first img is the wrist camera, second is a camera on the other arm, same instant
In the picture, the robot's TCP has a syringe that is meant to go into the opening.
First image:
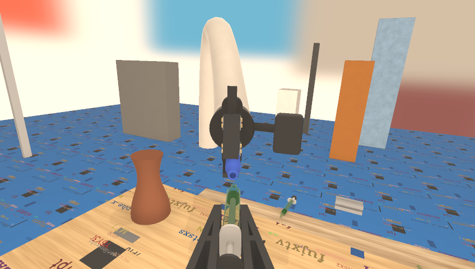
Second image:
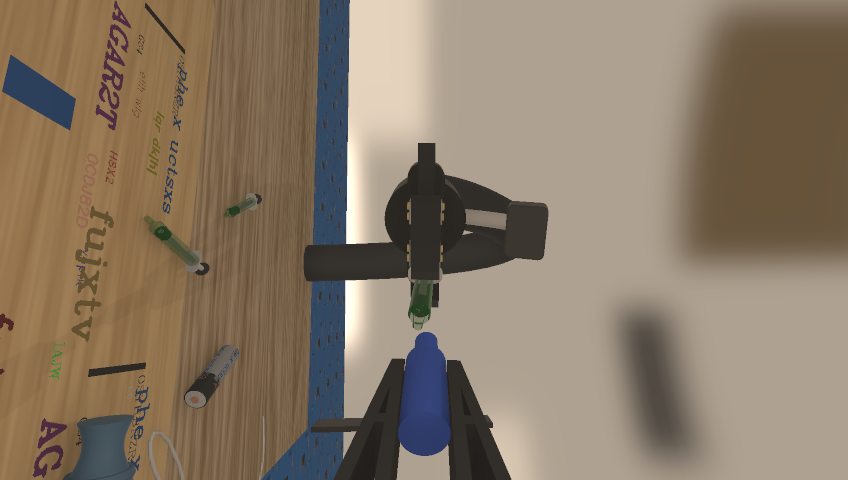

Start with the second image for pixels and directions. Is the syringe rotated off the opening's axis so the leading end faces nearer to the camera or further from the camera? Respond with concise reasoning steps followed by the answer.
Leading end at [417, 325]
50 mm back along its center line: [423, 283]
If it were straight, that would be at [420, 281]
The difference has a component of 2.4 px further from the camera
At about 1.8 px/mm, that's 2.4 / 1.8 = 1.3 mm
Its tail end leans asin(1.3 / 50) = 1° that way, so its leading end points nearer to the camera
Final answer: Nearer
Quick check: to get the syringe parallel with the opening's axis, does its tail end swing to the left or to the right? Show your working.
Leading end at [417, 325]
50 mm back along its center line: [423, 283]
If it were straight, that would be at [420, 281]
The difference has a component of 3.3 px to the right
At about 1.92 px/mm, that's 3.3 / 1.92 = 1.7 mm
Its tail end leans asin(1.7 / 50) = 2° that way, so its leading end points to the left
Final answer: Left
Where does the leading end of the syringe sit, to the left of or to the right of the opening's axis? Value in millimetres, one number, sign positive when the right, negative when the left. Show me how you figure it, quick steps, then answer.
Leading end at [417, 325], opening at [426, 341]
Gap along the axis ≈ 10.6 mm
Pushed straight in, it lands at [416, 338]
Its miss has a component of 9.8 px to the left
Scale that way ≈ 2.66 px/mm
Offset = 9.8 / 2.66 = 3.7 mm
Final answer: -3.7
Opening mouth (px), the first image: [232, 175]
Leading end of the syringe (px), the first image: [234, 185]
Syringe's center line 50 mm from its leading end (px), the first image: [231, 223]
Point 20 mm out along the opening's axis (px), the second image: [426, 317]
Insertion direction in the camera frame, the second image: [-0.02, 0.26, -0.97]
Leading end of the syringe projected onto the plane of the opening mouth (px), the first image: [234, 179]
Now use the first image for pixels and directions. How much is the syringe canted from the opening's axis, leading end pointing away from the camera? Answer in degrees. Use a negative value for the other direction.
+2
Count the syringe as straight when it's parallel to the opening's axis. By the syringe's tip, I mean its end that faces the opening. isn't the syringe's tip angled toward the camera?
no
